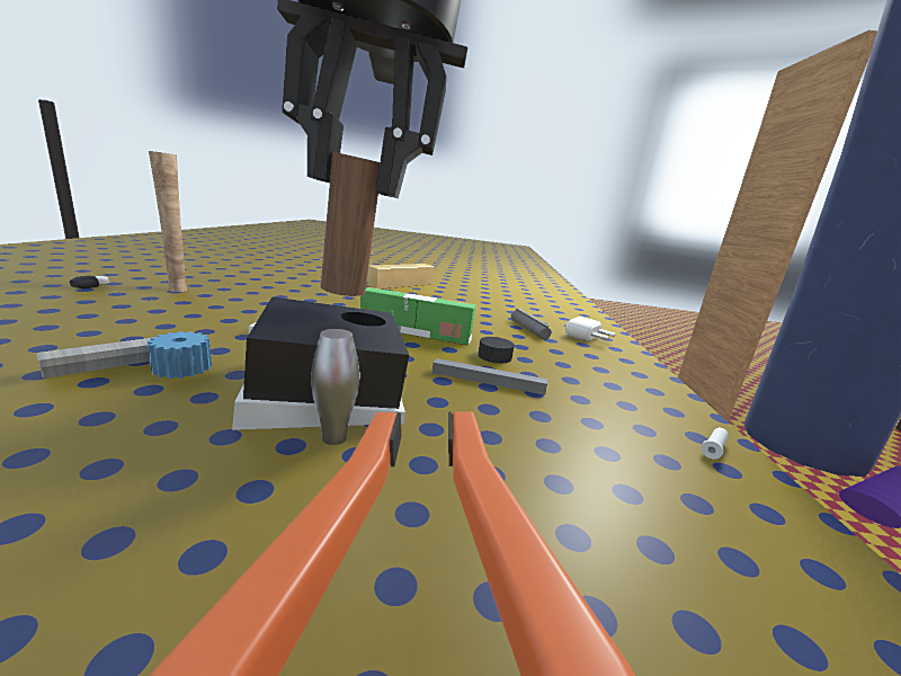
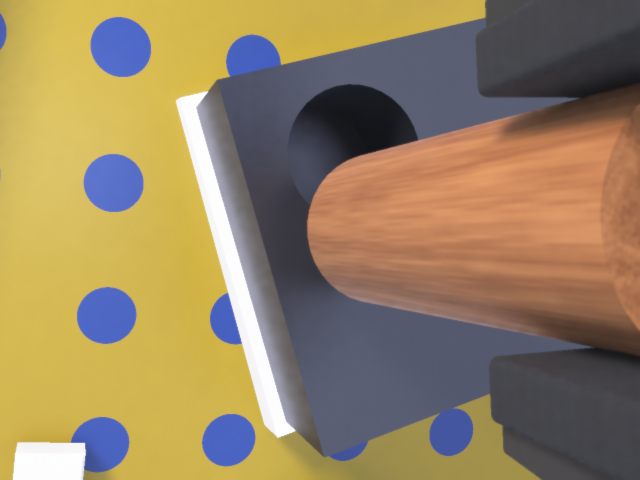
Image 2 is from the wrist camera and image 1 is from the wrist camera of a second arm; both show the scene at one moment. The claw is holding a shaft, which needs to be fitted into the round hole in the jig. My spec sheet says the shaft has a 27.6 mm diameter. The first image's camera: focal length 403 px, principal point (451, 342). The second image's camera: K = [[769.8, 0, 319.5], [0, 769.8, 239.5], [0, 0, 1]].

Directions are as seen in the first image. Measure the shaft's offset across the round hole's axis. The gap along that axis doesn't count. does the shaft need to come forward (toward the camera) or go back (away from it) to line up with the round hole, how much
forward, 4.5 mm
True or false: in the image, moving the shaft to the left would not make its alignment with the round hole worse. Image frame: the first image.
False
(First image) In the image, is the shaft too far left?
Yes
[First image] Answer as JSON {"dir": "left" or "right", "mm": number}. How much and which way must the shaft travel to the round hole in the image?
{"dir": "right", "mm": 14.9}
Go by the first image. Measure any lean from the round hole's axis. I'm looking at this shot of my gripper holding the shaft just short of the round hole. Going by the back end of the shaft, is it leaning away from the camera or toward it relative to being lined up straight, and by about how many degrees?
Toward the camera, 3°
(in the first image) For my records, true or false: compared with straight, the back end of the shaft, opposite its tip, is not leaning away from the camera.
True
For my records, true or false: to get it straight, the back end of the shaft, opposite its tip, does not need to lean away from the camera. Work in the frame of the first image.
False
